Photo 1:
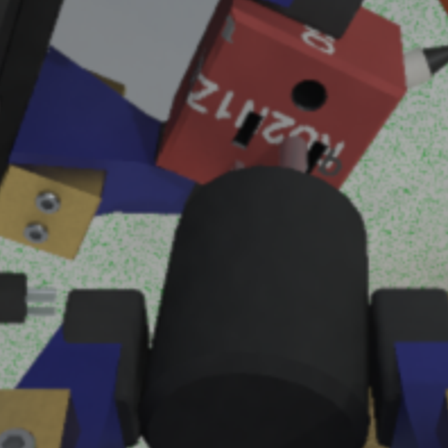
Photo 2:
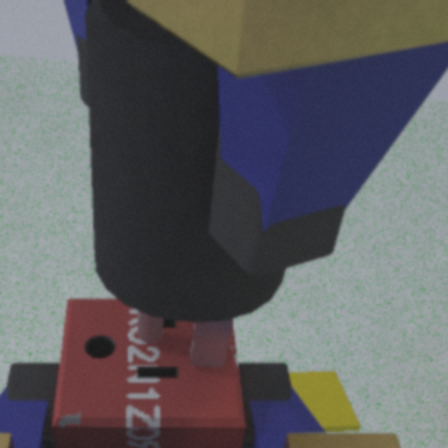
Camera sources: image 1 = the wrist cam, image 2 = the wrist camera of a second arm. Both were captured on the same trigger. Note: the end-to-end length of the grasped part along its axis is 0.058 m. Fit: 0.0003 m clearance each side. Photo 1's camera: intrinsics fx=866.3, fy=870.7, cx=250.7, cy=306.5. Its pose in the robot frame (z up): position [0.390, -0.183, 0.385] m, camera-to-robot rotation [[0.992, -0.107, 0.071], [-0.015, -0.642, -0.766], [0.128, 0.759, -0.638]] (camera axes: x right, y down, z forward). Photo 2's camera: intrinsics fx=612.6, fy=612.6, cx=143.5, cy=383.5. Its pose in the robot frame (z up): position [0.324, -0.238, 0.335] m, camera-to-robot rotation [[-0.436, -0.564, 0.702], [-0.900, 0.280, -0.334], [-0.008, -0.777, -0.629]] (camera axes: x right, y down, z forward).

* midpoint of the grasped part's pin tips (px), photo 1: [277, 168]
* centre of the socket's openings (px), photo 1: [293, 122]
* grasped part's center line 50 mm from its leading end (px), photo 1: [255, 390]
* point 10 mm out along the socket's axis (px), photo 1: [290, 156]
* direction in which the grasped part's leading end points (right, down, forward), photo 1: [0.08, -0.73, 0.68]
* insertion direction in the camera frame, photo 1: [0.07, -0.70, 0.71]
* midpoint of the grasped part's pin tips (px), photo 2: [179, 338]
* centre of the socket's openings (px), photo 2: [130, 346]
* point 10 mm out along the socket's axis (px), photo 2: [129, 309]
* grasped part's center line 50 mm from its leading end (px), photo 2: [209, 74]
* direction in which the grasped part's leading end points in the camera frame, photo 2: [-0.03, 0.63, 0.78]
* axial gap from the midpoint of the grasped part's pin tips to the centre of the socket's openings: 0.5 mm
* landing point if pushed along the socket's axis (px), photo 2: [179, 340]
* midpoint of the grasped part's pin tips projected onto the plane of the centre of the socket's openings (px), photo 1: [277, 166]
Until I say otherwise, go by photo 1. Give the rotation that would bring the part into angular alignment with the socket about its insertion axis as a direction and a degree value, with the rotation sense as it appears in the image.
anticlockwise 3 deg
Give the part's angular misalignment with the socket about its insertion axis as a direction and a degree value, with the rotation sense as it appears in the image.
clockwise 3 deg
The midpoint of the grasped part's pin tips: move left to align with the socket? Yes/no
no
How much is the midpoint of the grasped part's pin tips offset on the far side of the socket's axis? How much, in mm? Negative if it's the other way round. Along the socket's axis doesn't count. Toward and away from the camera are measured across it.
+9.4
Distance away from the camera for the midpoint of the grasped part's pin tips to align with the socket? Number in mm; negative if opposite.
-9.4
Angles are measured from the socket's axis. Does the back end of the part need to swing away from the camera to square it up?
No
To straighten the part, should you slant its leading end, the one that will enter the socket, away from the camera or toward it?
away
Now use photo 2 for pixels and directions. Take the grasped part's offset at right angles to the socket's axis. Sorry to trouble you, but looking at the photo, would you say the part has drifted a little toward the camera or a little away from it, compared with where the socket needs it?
away
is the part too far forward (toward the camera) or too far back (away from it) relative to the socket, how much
too far back, 1.9 mm
